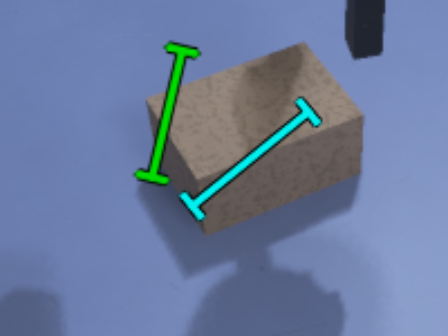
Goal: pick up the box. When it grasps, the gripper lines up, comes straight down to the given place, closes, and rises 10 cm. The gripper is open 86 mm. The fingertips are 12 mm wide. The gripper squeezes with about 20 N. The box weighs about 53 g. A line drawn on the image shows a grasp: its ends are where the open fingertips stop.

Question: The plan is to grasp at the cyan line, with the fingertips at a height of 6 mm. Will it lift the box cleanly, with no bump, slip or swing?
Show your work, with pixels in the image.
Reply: Open fingertips: (192, 206) and (308, 112)
Way in: a finger hits the box at (300, 57).
Answer: No.
